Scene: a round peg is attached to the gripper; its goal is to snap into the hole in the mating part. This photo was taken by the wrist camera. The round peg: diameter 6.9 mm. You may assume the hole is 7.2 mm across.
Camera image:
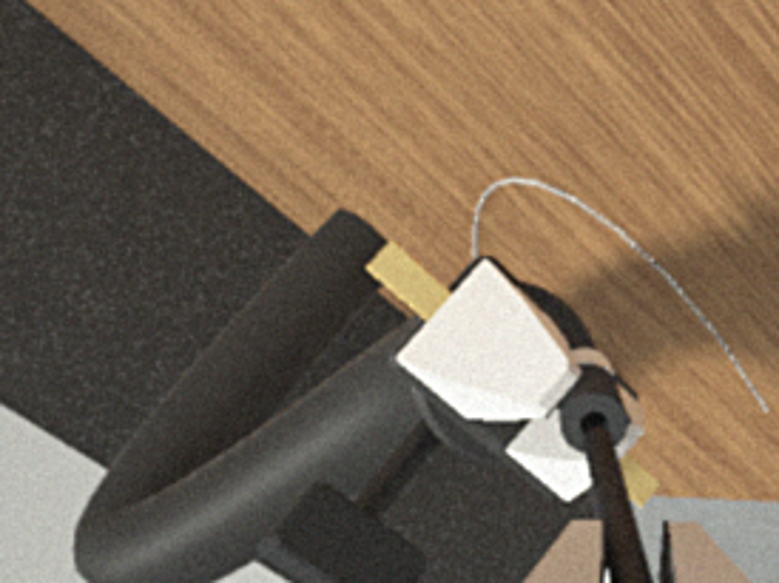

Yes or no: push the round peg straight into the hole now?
Yes. It's lined up and straight, so guide it straight in.
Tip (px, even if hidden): (597, 438)
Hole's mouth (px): (594, 425)
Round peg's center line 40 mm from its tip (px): (621, 541)
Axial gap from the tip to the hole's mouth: 0.74 cm
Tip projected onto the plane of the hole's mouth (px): (594, 425)
